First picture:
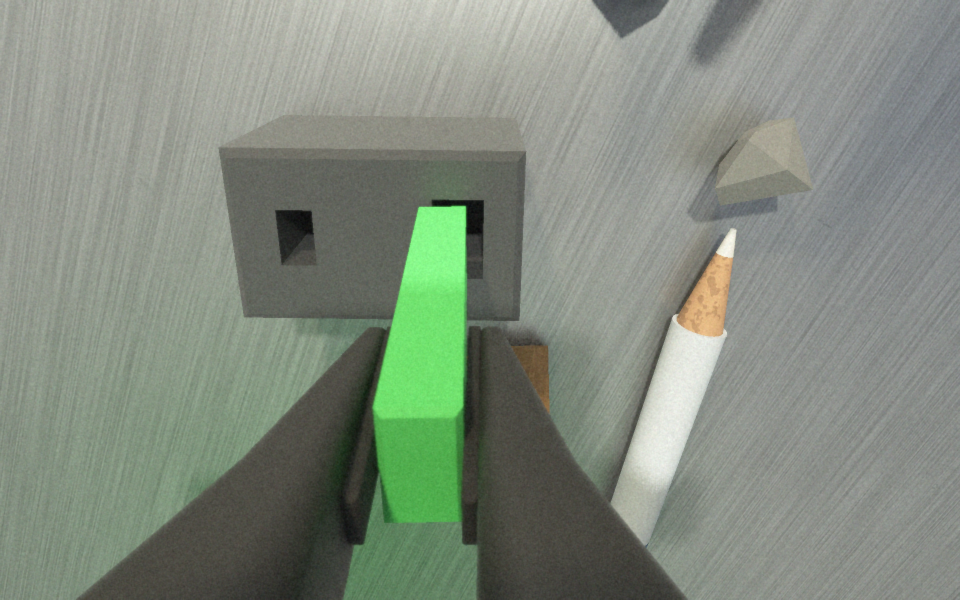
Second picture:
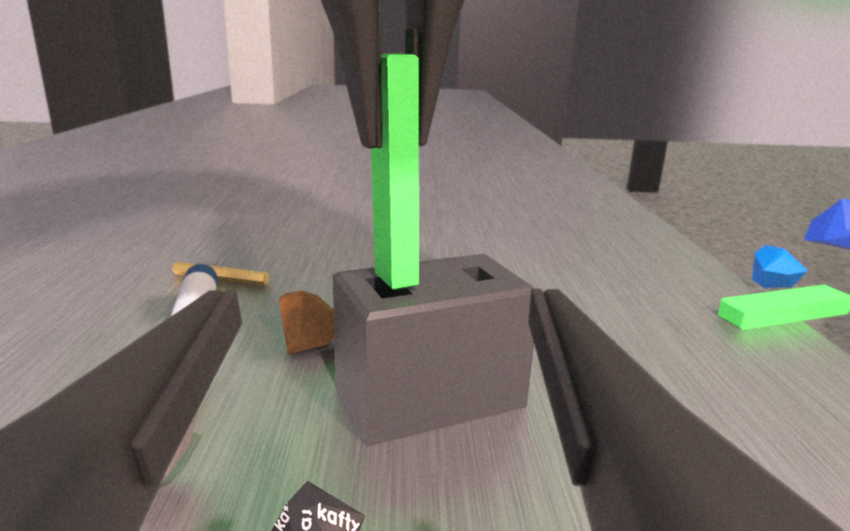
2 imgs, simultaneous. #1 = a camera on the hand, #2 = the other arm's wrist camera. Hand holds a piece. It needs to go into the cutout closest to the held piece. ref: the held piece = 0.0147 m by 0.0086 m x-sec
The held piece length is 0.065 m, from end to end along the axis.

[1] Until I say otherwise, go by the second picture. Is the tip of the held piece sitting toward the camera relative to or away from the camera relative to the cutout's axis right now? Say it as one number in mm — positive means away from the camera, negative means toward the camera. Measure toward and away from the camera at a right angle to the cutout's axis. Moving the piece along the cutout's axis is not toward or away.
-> 0.9
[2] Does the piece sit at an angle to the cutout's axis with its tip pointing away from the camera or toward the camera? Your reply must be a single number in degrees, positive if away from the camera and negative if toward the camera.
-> -1
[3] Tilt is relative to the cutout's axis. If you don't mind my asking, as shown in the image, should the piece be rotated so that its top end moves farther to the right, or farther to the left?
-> Its top end should move 2° farther to the right.
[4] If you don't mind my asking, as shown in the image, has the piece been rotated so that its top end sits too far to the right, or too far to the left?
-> Its top end sits 2° too far to the left.
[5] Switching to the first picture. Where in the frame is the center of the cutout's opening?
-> x=457, y=240
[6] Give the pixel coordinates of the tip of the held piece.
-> x=443, y=242
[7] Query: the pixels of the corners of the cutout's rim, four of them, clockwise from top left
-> x=431, y=199, x=484, y=200, x=482, y=279, x=432, y=278
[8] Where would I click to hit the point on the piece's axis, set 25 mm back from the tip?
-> x=438, y=298
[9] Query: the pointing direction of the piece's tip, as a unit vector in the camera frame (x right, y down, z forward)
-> [-0.02, -0.43, 0.90]
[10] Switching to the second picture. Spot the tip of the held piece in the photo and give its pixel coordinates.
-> x=396, y=280
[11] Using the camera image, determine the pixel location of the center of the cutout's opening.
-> x=388, y=286
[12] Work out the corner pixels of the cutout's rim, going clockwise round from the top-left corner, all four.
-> x=364, y=278, x=394, y=274, x=413, y=294, x=381, y=298
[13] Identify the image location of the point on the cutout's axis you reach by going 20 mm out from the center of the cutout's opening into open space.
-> x=388, y=224
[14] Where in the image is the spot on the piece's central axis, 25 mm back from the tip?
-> x=394, y=200
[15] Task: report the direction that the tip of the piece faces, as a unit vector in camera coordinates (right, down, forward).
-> [0.00, 0.94, 0.35]
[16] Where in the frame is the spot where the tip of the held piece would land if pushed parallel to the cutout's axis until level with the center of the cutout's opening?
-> x=396, y=285
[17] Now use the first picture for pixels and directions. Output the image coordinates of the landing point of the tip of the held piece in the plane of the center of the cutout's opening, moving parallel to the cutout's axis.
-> x=444, y=240
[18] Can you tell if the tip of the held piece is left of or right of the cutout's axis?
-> Left
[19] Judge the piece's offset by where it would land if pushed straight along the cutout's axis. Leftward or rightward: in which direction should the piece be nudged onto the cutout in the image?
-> Rightward
